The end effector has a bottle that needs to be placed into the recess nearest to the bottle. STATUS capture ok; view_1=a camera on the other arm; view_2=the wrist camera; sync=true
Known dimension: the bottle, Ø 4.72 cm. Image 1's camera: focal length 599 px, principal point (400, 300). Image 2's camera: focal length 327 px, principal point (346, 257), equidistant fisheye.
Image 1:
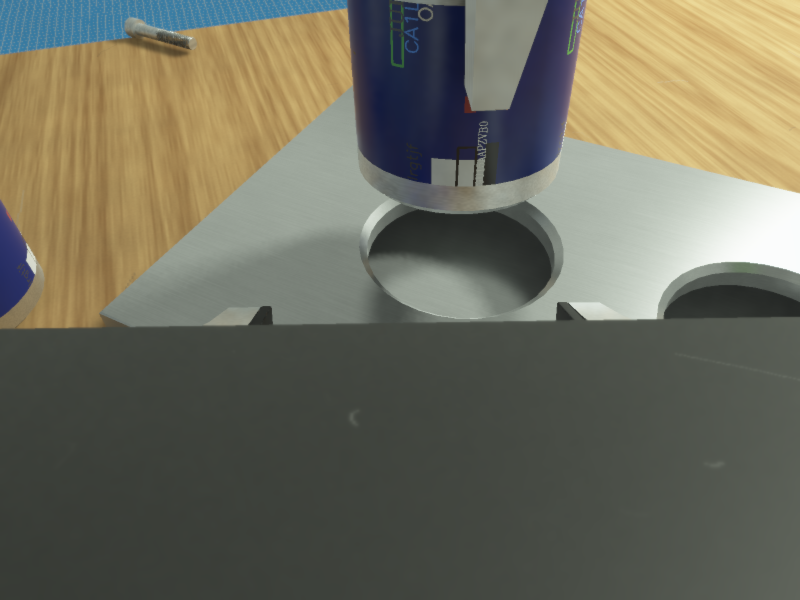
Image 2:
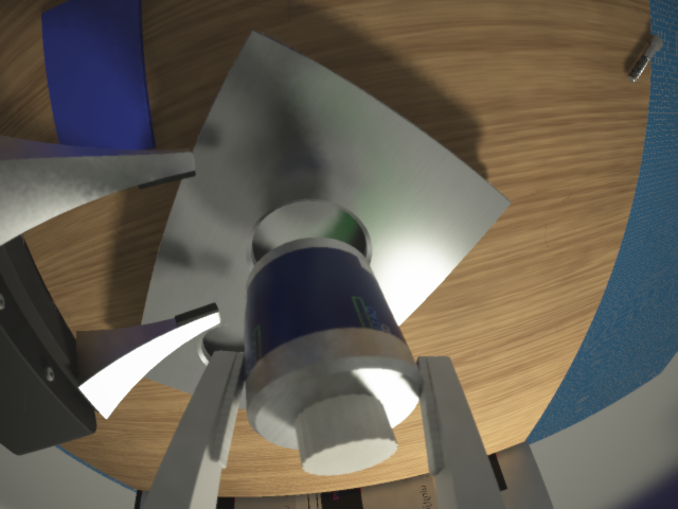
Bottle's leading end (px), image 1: (457, 166)
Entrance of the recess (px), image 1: (460, 242)
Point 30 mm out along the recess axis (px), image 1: (470, 146)
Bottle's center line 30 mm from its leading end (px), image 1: (463, 35)
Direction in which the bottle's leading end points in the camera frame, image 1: [0.02, 0.76, 0.65]
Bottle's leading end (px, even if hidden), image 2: (310, 289)
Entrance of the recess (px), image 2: (309, 256)
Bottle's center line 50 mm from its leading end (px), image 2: (338, 411)
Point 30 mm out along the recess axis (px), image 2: (310, 305)
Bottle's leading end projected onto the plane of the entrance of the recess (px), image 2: (308, 251)
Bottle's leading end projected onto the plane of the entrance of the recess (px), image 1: (450, 243)
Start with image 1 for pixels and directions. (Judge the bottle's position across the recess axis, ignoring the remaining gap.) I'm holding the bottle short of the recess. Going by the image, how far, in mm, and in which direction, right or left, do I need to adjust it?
3 mm, right
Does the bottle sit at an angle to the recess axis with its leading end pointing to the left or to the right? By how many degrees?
Right, 2 degrees
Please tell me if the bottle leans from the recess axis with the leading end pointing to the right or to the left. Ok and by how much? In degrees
Right, 2 degrees
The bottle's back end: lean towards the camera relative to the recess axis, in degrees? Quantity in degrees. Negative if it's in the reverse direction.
-6
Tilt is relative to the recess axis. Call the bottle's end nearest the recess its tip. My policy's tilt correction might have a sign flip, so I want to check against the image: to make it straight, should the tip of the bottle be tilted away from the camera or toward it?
The tip should be tilted away from the camera.
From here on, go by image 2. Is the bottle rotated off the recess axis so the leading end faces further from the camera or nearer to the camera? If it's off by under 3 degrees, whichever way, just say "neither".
neither
